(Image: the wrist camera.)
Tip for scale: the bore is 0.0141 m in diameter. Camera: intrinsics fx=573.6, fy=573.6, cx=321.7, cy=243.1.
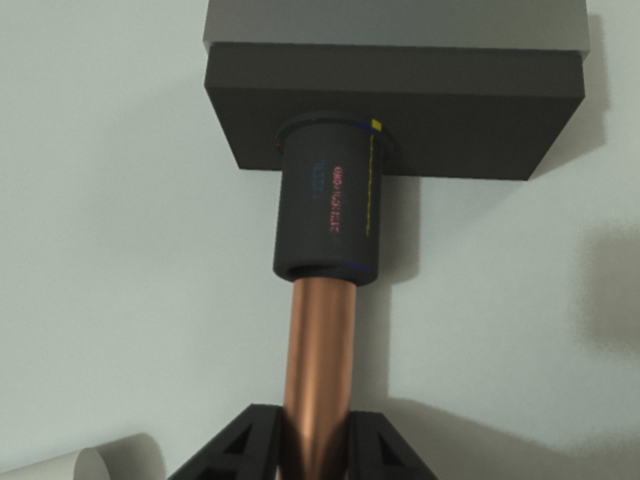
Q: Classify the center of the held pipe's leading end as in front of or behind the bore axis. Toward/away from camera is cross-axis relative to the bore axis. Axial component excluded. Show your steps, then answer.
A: Tip at (324, 285), bore at (325, 275)
Gap along the axis ≈ 1.3 mm
Pushed straight in, it lands at (325, 279)
Its miss has a component of 3.7 px away from the viewer
Scale that way ≈ 1.33 px/mm
Offset = 3.7 / 1.33 = 2.8 mm
Answer: behind
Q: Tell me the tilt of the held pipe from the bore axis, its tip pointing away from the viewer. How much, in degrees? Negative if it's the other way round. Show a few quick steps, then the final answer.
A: If it were straight, the held pipe would be seen about 76° from end-on
It's seen about 76° from end-on
Its back end leans 76 - 76 = 0°
Answer: 0
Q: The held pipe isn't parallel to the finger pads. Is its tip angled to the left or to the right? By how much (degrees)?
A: 0°
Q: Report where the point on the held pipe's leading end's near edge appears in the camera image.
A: (325, 277)
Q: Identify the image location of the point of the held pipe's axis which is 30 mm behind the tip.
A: (313, 448)
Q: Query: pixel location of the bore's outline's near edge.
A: (325, 265)
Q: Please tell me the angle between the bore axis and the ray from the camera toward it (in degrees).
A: 75°
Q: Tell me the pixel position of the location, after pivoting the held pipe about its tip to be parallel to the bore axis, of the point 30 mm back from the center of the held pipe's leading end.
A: (313, 448)
